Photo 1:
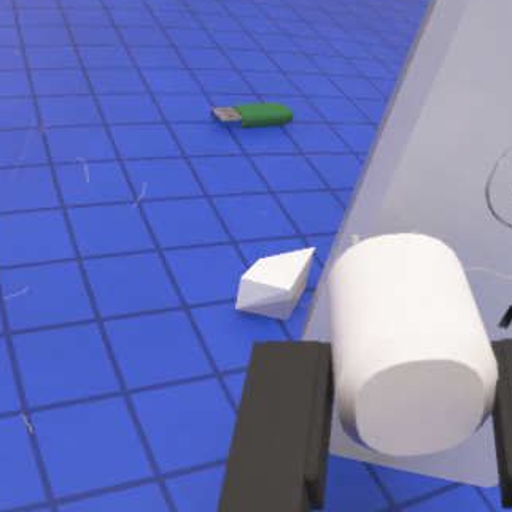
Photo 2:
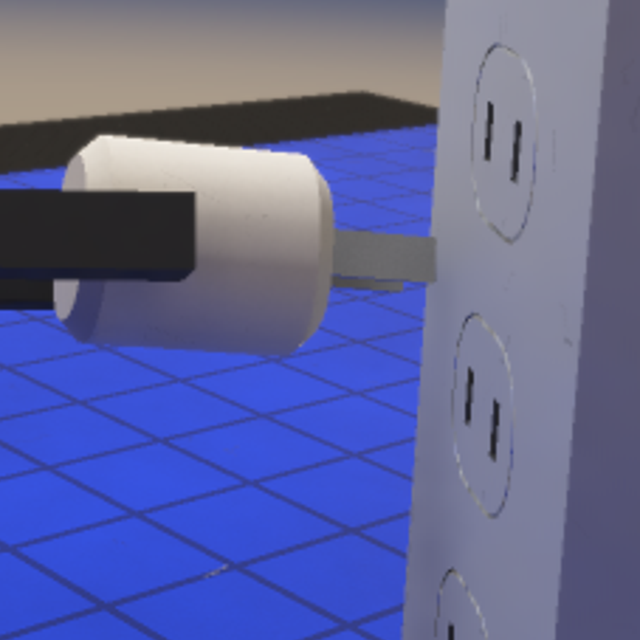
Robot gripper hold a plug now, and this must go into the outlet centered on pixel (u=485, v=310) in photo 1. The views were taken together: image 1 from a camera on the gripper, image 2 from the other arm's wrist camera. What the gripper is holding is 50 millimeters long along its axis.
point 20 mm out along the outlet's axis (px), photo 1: (493, 369)
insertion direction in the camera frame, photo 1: [0.01, -0.65, 0.76]
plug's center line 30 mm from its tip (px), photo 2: (213, 249)
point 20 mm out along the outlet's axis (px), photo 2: (326, 412)
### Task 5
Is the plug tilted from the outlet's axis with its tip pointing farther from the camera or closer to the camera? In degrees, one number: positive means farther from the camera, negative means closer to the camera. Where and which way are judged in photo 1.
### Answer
+2.1
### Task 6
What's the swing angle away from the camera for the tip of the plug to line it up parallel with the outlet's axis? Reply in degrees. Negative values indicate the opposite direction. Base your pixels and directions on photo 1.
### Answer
-2.1
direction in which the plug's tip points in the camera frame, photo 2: [0.96, 0.10, 0.26]
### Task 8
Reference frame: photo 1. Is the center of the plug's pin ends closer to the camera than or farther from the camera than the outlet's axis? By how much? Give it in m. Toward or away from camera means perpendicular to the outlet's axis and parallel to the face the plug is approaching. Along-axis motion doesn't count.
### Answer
closer, 0.0229 m
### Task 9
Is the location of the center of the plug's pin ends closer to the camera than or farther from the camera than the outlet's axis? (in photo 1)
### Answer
closer
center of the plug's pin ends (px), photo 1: (384, 243)
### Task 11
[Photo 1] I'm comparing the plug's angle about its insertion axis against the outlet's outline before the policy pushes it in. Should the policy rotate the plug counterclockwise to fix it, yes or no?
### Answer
No.
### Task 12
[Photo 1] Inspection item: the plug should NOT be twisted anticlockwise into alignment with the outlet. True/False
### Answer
True
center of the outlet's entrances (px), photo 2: (481, 413)
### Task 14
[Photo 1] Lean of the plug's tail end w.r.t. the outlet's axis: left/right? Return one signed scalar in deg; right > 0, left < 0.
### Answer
+7.9
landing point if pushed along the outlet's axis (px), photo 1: (385, 237)
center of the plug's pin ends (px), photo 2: (418, 266)
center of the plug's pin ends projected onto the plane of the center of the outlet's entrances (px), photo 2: (434, 266)
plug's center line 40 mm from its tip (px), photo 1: (411, 368)
